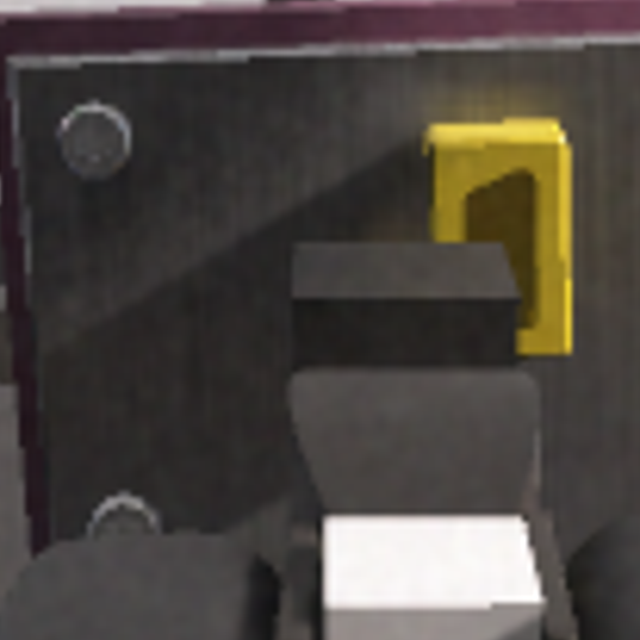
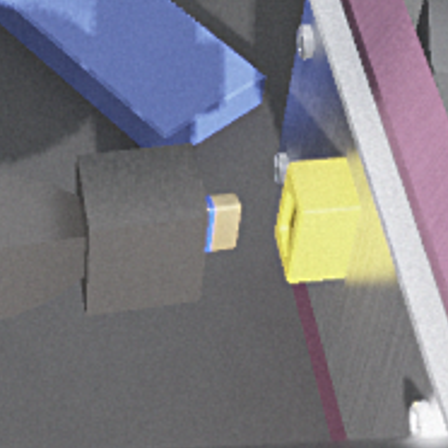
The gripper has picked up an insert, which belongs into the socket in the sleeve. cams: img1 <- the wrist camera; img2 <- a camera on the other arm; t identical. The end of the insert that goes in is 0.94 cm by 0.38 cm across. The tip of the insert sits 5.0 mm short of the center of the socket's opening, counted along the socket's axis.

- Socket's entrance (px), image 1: (500, 250)
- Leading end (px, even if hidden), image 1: (395, 371)

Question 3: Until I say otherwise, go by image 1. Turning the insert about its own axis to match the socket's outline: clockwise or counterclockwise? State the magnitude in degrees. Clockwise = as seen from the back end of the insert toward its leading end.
2.6 degrees counterclockwise
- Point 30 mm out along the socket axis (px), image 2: (60, 242)
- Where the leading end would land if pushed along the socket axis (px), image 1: (395, 354)
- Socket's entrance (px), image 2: (287, 222)

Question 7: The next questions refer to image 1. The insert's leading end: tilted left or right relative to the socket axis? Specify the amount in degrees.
1.3 degrees left
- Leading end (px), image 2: (235, 217)
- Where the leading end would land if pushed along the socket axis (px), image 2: (270, 214)
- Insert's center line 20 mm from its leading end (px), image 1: (404, 456)
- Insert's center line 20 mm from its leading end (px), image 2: (90, 235)
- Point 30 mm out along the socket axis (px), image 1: (524, 343)
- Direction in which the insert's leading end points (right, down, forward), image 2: [0.95, -0.07, 0.29]

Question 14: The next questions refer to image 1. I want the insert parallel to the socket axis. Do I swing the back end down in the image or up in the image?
Up

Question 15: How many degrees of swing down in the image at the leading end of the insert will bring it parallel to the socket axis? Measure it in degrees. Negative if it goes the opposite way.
+1.8

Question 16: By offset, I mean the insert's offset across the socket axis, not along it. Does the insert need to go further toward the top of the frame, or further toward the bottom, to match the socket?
Further toward the top

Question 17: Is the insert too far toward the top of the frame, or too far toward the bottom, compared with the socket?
Too far toward the bottom

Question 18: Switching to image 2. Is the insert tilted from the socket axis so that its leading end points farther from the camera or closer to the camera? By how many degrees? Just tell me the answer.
0.7 degrees closer
